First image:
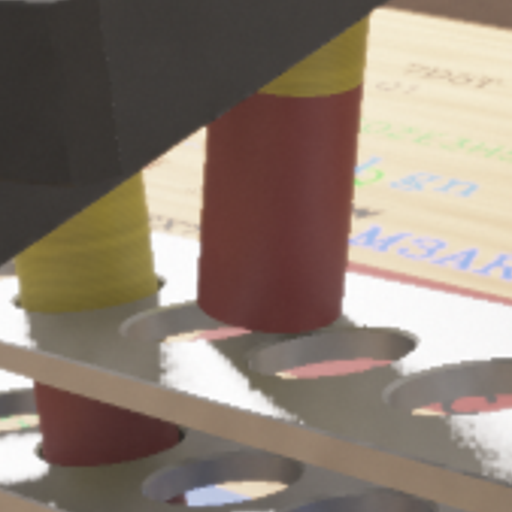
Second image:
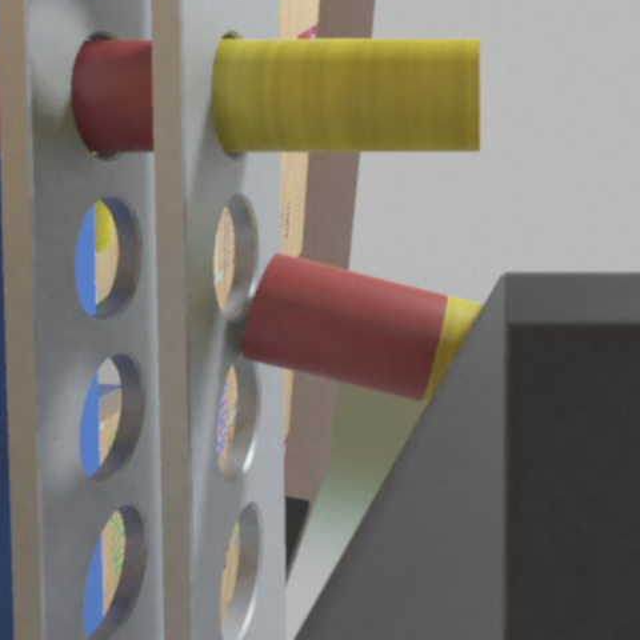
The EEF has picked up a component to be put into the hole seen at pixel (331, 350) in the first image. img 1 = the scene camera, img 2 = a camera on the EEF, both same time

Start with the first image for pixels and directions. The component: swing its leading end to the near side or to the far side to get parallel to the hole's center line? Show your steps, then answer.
If it were straight, the component would be seen about 76° from end-on
It's seen about 65° from end-on
Its rear end leans 76 - 65 = 11° to the near side, so its leading end points to the far side
Answer: Near side
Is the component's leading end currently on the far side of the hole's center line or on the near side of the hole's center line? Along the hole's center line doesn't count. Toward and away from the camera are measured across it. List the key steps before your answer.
The first image: leading end at (269, 301), hole at (331, 350)
The second image: leading end at (262, 305), hole at (241, 415)
Let g be the gap along the axis, d the offset away from the first image's camera, and s the offset to the right in the first image
s ≈ -7.1 mm
In the first image it looks 7.2 mm out along the axis: 0.96 g + 0.27 d = 7.2
In the second image it looks -18.7 mm across the axis (down is positive): -0.97 d + 0.23 s = -18.7
Solving: g = 2.6 mm, d = 17.6 mm
Answer: Far side
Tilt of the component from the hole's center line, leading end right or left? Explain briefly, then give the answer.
Leading end at (269, 301)
30 mm back along its center line: (286, 83)
If it were straight, that would be at (241, 72)
The difference has a component of 43.5 px right
At about 7.97 px/mm, that's 43.5 / 7.97 = 5.5 mm
Its rear end leans asin(5.5 / 30) = 11° that way, so its leading end points left
Answer: Left
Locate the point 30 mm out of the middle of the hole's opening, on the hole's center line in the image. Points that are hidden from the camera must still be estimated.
(304, 112)
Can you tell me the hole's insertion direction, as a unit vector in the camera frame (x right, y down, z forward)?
[0.10, 0.95, 0.29]
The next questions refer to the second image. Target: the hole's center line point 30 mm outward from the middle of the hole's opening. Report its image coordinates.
(412, 416)
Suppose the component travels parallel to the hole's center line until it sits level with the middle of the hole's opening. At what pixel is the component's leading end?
(247, 305)
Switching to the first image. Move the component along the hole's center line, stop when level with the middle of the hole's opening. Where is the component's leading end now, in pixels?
(272, 320)
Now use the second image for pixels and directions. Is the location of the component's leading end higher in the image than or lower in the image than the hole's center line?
Higher
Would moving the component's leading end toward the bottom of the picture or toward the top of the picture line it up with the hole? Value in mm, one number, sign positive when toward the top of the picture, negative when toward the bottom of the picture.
-18.9
